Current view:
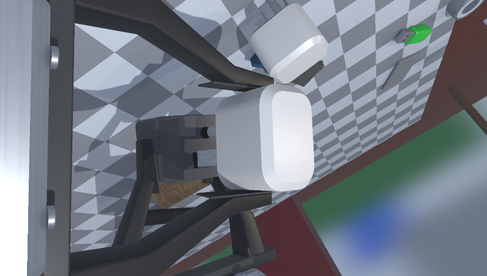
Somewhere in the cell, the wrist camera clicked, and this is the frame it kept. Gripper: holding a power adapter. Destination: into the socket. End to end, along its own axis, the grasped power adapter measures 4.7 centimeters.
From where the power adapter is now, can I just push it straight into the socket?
No. Swing the power adapter's rear end 2.6 degrees down in the image, pivoting on its leading end. Roll it 6.2 degrees counterclockwise, as seen from its rear end. Then slide it straight in.
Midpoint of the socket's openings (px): (207, 146)
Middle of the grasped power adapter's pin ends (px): (211, 146)
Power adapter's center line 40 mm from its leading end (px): (278, 138)
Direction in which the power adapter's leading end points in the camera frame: [-0.62, 0.08, 0.78]
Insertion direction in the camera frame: [-0.62, 0.04, 0.79]
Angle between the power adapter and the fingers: 90.7 degrees
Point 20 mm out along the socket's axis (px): (235, 145)
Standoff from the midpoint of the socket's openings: 3.3 mm
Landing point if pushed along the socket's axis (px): (207, 146)
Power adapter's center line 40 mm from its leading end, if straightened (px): (277, 143)
